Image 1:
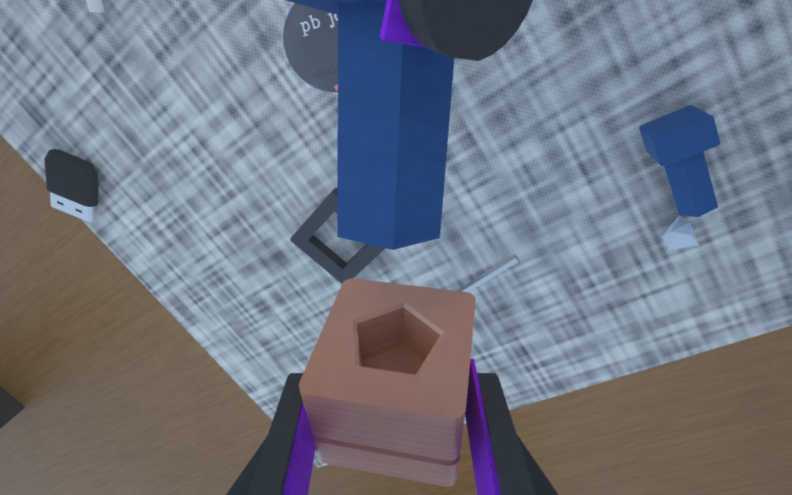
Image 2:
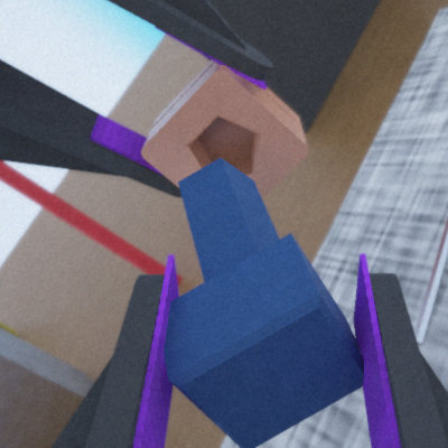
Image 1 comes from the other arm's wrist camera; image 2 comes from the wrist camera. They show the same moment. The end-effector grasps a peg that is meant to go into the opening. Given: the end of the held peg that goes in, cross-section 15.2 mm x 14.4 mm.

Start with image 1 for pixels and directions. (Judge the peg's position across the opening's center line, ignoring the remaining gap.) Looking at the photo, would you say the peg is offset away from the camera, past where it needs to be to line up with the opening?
No
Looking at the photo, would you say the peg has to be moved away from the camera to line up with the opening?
Yes
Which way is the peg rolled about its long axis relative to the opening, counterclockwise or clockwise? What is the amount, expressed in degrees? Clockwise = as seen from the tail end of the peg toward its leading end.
19° clockwise
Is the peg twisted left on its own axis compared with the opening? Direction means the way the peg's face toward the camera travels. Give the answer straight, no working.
Yes
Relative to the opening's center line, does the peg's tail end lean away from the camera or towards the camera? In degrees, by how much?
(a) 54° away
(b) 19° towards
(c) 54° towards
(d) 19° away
d
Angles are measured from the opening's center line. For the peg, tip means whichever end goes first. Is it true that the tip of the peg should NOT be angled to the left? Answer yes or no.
yes
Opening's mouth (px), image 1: (395, 337)
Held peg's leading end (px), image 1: (387, 232)
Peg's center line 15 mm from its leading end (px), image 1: (391, 131)
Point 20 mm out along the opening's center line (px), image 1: (392, 256)
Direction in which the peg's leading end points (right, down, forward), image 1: [-0.05, 0.94, 0.32]
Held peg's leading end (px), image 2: (215, 191)
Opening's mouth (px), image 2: (225, 151)
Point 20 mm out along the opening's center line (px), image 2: (222, 185)
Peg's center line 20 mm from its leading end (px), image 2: (239, 262)
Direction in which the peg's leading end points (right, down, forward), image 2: [-0.28, -0.49, 0.83]
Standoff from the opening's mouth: 26.0 mm
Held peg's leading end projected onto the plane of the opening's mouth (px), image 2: (220, 146)
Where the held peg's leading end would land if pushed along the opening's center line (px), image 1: (392, 344)
